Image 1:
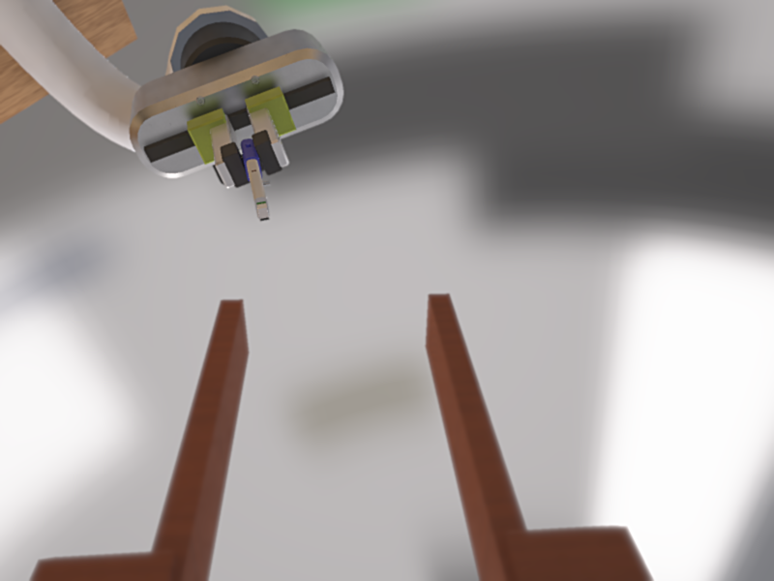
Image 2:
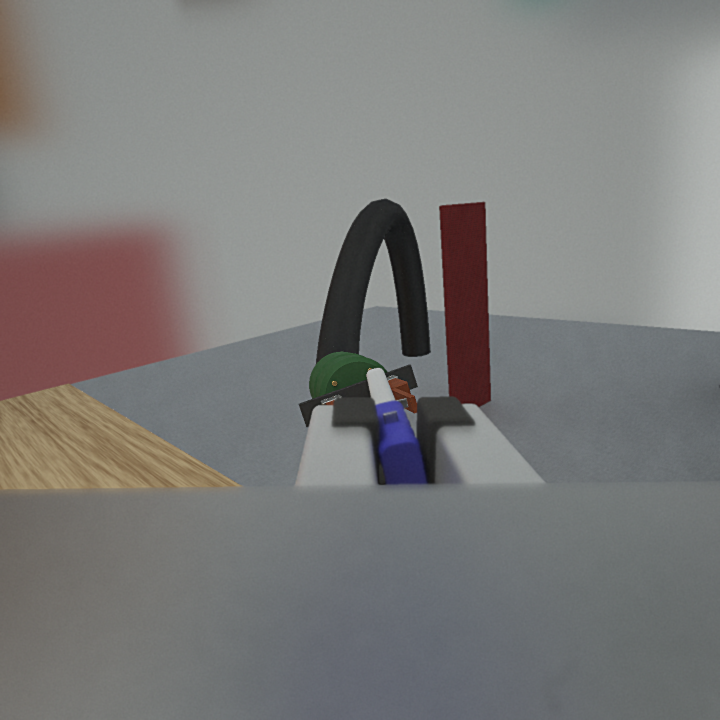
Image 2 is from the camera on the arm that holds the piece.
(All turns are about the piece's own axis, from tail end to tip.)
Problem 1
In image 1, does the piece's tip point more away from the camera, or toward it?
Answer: Toward
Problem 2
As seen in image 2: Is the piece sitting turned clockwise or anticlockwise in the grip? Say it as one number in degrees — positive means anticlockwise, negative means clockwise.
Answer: 12
